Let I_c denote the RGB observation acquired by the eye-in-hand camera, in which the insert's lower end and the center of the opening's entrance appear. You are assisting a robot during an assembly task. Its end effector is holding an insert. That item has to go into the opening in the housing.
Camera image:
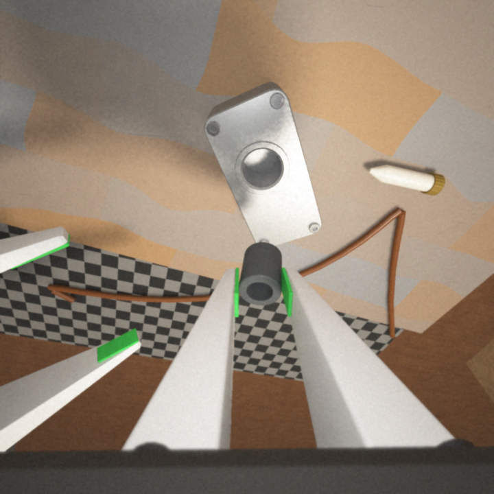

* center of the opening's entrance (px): (262, 170)
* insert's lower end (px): (263, 257)
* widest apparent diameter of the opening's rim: 40 px
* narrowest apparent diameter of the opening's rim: 38 px
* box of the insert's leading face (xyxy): [244, 242, 281, 271]
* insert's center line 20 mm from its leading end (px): (260, 288)
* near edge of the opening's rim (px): (260, 150)
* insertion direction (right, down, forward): [-0.01, -0.59, 0.81]
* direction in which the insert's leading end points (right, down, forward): [0.11, -0.61, 0.79]
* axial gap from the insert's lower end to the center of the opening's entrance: 4.28 cm
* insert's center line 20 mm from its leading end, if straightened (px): (265, 287)
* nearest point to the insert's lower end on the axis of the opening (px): (267, 208)
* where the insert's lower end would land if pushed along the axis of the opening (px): (258, 212)

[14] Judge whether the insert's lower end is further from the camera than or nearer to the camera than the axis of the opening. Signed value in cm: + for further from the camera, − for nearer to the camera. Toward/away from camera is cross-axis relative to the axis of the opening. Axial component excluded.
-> +2.53

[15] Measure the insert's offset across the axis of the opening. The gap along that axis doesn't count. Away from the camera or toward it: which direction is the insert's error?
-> Away from the camera.

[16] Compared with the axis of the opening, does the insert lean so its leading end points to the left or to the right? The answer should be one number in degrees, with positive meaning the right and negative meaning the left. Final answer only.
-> +7

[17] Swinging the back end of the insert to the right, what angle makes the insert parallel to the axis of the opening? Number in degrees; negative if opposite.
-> +7

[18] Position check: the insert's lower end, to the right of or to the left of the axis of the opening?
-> left
